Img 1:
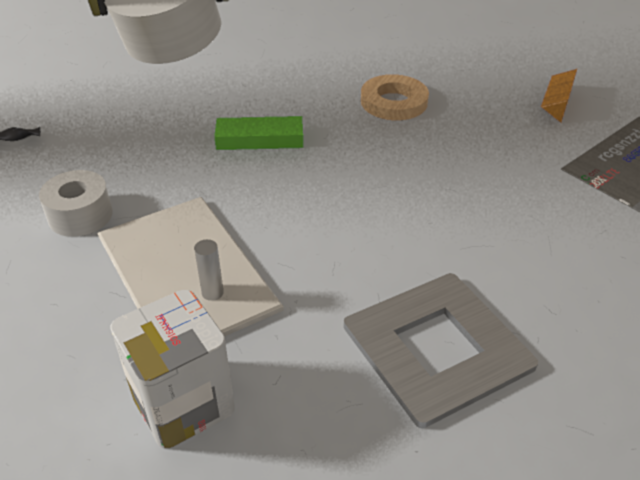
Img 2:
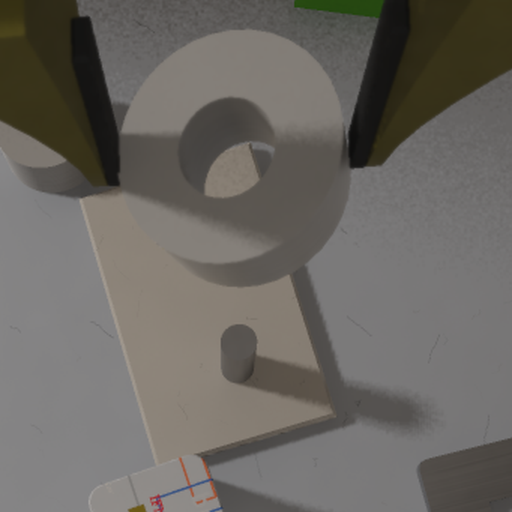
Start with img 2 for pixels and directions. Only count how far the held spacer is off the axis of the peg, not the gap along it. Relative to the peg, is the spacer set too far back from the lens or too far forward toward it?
Too far forward toward the lens, 1 mm.
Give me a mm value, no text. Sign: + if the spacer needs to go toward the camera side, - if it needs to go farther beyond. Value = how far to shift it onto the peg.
-1
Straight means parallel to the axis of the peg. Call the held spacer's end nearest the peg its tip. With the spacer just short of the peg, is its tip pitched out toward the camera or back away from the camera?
Back away from the camera
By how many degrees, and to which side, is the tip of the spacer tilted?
11° to the right
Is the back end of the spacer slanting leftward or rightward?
It slants leftward.
